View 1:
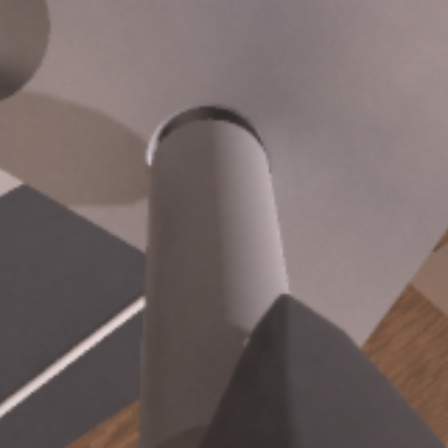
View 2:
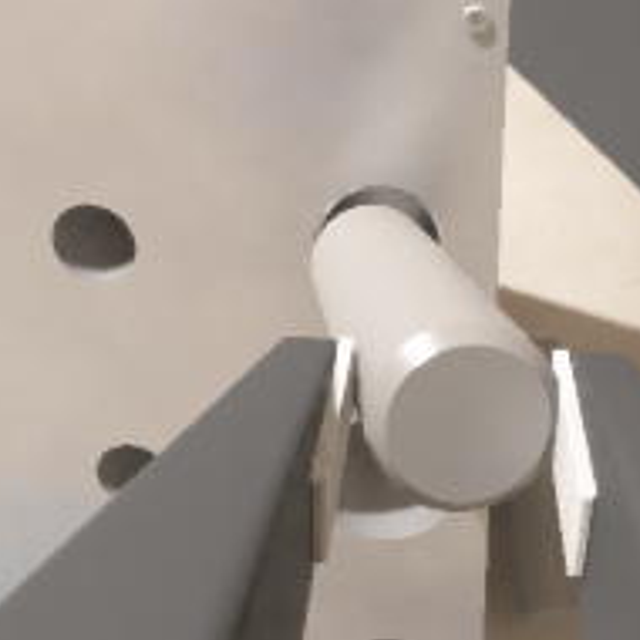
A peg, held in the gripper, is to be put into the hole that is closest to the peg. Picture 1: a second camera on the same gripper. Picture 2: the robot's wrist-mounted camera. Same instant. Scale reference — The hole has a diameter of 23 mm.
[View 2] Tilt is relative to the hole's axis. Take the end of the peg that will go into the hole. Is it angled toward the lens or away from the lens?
Away from the lens

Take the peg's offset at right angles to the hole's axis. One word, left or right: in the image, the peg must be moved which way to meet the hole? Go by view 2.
right

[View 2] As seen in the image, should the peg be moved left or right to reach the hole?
Right

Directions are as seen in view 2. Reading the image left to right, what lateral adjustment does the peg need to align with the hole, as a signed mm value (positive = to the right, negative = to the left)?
+1.0 mm

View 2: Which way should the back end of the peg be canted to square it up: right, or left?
It should be canted left.

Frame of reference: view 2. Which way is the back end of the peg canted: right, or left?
It's canted right.

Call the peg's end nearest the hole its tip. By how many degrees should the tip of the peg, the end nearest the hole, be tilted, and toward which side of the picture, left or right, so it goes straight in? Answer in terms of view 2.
9° to the right
